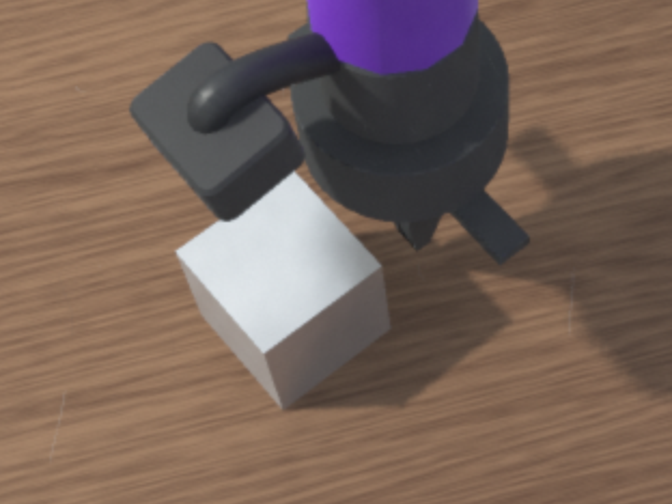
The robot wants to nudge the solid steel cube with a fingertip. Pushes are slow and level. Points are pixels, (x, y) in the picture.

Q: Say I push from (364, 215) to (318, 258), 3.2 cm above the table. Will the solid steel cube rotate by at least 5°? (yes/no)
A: no
